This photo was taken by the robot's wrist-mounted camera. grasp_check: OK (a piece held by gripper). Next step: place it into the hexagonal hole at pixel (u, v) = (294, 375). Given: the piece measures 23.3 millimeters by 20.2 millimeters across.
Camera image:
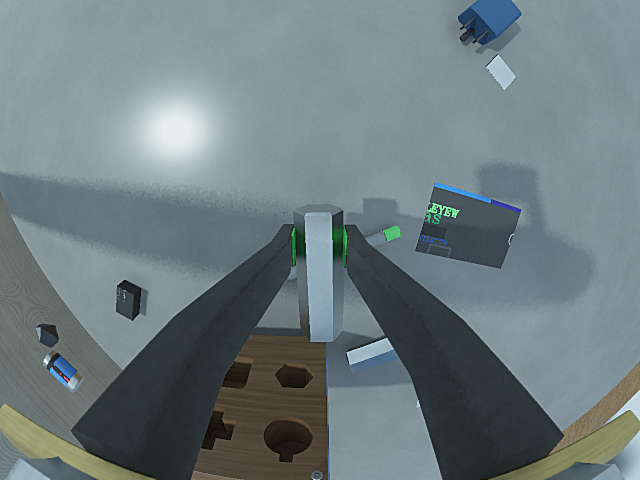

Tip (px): (321, 332)
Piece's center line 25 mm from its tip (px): (320, 293)
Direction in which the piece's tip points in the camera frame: [0.03, 0.95, 0.32]
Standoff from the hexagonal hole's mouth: 44 mm
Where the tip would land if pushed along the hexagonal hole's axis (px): (320, 385)
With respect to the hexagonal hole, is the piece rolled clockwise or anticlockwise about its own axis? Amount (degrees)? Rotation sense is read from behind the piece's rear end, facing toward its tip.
0 degrees
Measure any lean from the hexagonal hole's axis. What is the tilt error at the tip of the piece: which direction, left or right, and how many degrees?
Right, 2°
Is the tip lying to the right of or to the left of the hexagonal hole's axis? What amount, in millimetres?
Right, 17 mm
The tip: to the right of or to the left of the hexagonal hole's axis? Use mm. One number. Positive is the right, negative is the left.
17
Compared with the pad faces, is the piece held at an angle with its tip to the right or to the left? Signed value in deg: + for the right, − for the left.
2
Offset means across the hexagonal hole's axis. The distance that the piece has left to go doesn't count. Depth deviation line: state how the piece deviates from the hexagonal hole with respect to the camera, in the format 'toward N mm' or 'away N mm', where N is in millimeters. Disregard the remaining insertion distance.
toward 10 mm
